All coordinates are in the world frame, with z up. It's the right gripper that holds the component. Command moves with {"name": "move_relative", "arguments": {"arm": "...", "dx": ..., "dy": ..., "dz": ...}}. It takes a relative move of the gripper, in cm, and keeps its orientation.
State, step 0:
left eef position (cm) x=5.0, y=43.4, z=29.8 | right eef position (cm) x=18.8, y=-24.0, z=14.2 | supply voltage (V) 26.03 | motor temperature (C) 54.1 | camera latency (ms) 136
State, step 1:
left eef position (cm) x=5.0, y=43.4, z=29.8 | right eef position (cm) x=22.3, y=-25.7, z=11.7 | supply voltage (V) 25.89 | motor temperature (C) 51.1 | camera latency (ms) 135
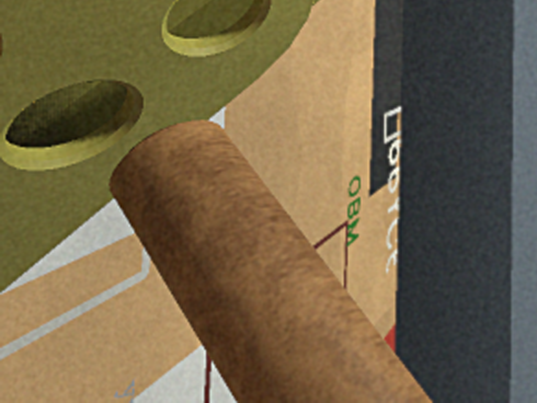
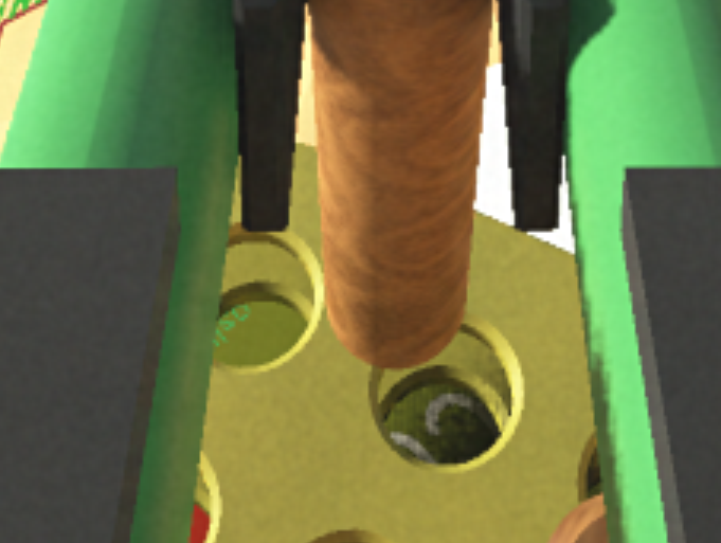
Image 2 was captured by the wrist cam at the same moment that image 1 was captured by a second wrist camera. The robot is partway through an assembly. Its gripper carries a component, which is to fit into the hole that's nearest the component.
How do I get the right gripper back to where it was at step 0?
{"name": "move_relative", "arguments": {"arm": "right", "dx": -3.5, "dy": 1.7, "dz": 2.5}}
